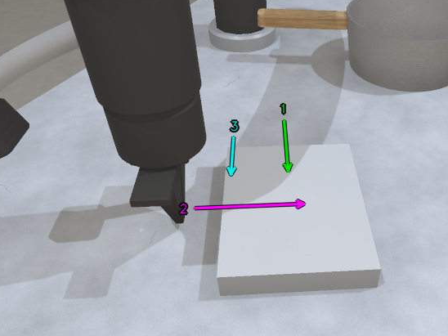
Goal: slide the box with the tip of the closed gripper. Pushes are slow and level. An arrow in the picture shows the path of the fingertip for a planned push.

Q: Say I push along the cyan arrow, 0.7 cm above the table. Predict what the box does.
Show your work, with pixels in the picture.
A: The push goes from (233, 137) to (231, 174).
In the picture, it goes mostly down.
The center of mass is at (293, 209).
The push's line passes left of the center of mass.
Pushing down, left of the center of mass, turns it counterclockwise.
Answer: It slides, and turns counterclockwise by about 10° (seen from above).
